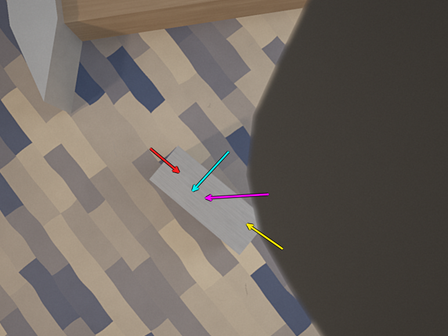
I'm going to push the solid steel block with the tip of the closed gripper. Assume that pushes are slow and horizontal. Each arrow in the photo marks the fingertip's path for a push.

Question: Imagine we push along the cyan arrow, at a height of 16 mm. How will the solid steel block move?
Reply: It slides, and turns counterclockwise by about 30° (seen from above).
